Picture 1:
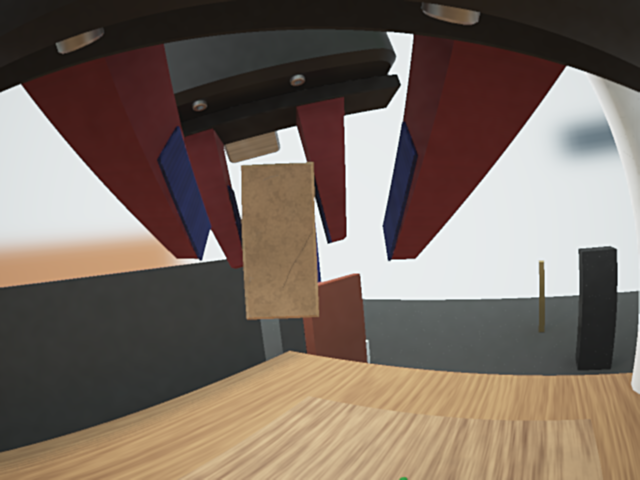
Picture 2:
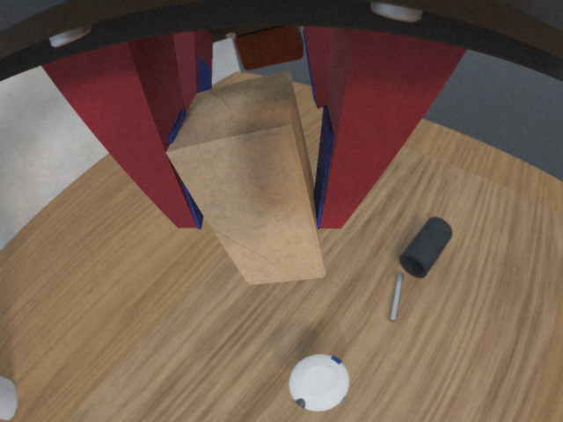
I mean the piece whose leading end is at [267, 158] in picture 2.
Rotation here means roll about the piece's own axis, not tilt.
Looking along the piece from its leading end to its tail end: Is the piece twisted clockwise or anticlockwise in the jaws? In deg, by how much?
Clockwise, 12.7°
